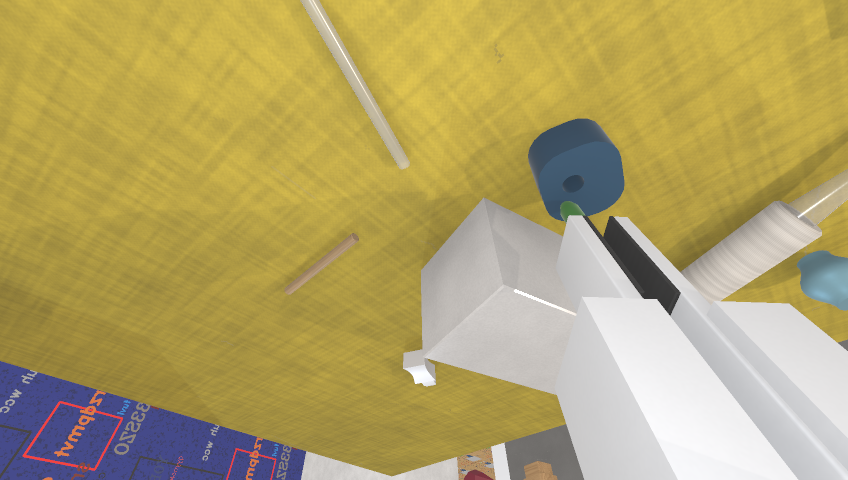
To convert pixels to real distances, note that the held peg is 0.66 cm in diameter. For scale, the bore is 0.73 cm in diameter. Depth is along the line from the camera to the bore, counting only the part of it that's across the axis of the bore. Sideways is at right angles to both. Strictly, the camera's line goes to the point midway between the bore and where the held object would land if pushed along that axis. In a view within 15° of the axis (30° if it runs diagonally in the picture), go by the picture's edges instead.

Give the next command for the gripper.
Tilt the held peg's back end 5 degrees left and 12 degrees away from the camera, pivoting on its tip. Move the held peg 5.2 mm right and 7.7 mm towards the camera. Then slide it straight in.
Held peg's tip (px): [566, 206]
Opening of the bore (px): [573, 184]
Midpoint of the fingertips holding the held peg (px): [589, 243]
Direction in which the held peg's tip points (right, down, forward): [0.02, -0.51, 0.86]
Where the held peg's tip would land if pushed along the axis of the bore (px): [566, 205]
